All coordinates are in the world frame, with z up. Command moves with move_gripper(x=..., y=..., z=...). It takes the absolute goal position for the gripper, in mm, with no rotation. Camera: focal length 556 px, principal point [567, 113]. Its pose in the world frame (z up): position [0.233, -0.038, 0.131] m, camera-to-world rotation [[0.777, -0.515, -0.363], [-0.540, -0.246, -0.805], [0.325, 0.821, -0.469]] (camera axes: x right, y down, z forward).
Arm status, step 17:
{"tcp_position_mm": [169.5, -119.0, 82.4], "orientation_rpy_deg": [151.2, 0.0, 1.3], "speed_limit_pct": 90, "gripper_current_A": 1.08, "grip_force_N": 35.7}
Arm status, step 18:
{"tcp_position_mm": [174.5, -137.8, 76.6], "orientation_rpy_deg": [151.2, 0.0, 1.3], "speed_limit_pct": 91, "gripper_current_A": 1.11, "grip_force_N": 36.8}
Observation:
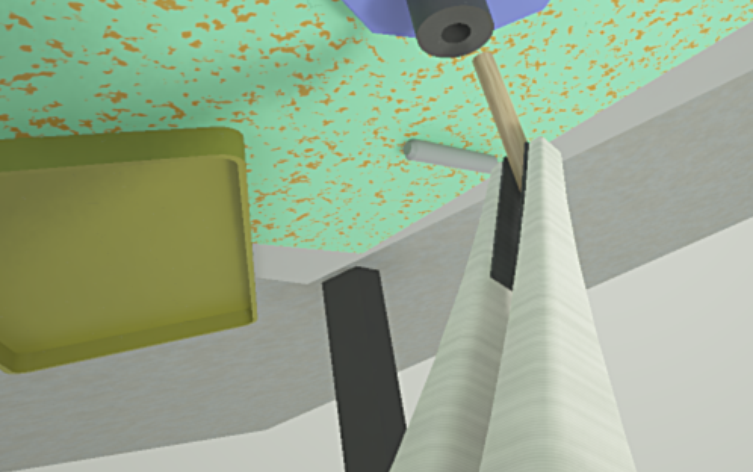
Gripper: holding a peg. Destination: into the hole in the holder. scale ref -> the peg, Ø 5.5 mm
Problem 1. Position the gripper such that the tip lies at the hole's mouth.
move_gripper(x=172.1, y=-133.5, z=68.3)
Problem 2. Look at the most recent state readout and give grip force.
36.8 N
